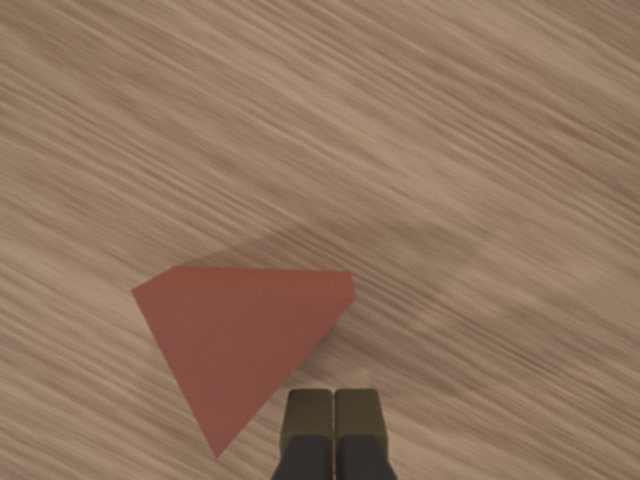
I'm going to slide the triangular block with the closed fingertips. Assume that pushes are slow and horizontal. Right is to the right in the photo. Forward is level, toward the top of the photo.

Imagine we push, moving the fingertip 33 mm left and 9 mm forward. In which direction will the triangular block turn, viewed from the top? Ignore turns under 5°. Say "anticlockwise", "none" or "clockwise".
clockwise
